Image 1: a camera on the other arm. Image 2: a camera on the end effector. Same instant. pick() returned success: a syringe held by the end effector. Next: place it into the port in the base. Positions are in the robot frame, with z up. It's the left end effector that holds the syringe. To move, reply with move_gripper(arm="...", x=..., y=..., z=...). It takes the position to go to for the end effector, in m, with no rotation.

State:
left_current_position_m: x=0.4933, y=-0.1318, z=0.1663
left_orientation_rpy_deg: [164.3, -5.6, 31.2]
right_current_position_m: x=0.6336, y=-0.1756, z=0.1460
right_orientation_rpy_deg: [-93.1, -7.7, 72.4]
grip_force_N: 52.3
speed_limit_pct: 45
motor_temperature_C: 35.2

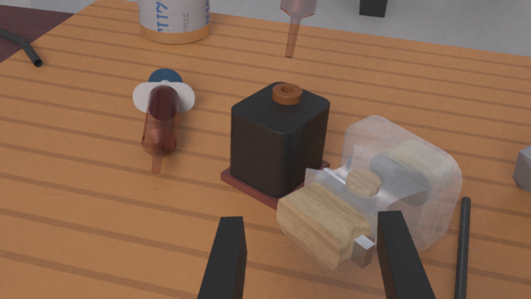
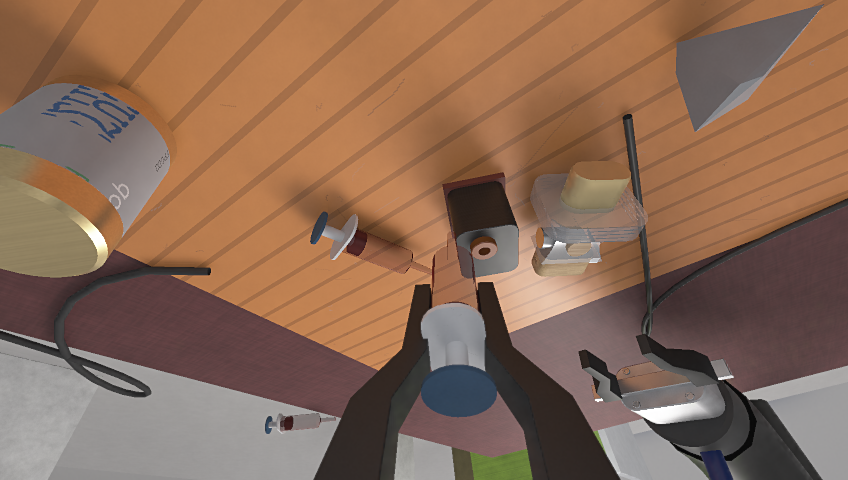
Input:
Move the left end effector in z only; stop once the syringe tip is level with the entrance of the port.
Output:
move_gripper(arm="left", x=0.4933, y=-0.1318, z=0.1623)
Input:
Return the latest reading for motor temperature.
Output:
35.2 C
